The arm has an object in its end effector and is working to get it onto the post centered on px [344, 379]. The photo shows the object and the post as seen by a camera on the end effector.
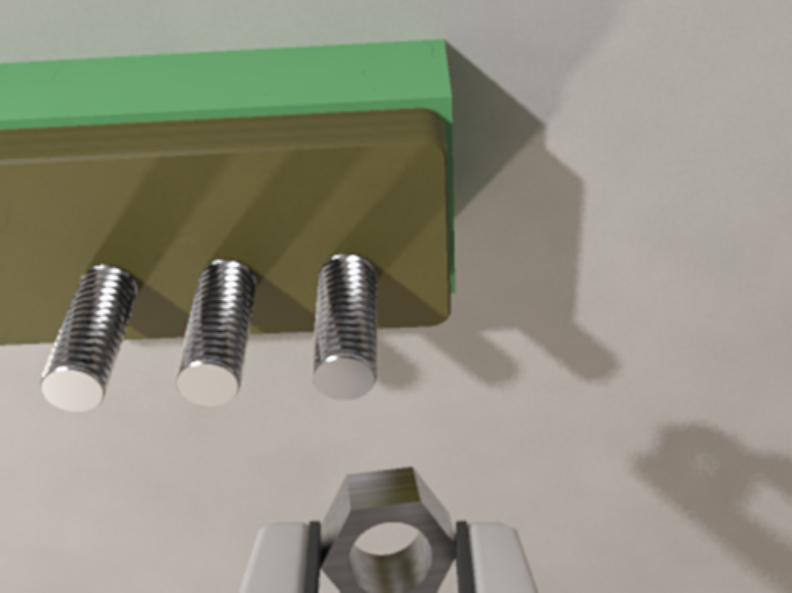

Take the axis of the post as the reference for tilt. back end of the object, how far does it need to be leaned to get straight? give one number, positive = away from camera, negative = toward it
+21°
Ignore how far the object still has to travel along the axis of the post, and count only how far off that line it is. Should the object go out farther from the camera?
No
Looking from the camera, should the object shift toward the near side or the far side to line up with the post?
Near side
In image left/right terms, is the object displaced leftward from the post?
No
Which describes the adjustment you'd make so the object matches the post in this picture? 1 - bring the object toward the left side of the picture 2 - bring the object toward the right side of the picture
1
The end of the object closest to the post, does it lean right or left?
It leans left.
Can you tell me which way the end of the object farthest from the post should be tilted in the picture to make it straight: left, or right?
Left
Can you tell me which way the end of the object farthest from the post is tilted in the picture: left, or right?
Right
